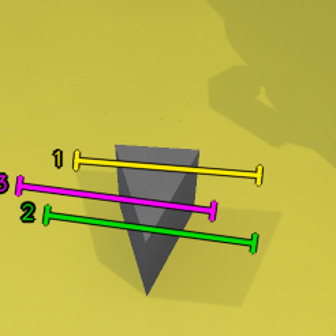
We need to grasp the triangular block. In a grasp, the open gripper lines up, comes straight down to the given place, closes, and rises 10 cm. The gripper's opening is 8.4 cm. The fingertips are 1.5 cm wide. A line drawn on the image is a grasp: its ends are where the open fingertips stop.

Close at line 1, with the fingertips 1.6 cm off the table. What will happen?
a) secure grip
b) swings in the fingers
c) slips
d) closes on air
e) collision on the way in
d
